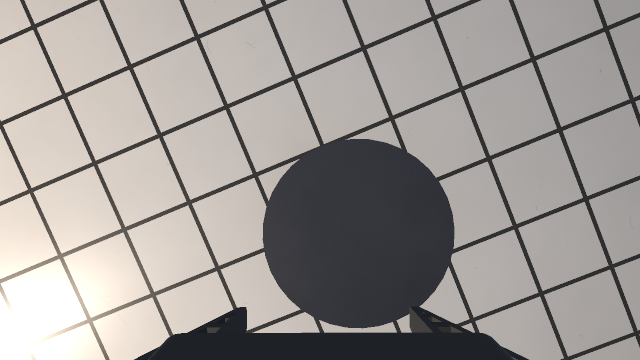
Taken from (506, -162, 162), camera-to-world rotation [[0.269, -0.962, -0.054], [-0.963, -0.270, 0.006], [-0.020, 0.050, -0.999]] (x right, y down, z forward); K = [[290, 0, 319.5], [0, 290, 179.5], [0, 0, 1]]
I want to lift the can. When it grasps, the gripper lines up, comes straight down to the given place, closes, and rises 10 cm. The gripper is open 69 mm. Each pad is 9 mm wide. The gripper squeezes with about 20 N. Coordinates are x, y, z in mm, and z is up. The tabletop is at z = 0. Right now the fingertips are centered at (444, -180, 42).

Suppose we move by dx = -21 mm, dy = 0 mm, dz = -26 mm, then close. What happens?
The fingers miss it, and close on air.

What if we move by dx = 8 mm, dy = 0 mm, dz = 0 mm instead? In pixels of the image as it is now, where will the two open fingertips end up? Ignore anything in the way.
(252, 299) and (415, 298)

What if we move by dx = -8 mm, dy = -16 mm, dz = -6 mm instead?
(279, 336) and (434, 335)

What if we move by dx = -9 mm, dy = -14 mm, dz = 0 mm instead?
(273, 346) and (435, 346)
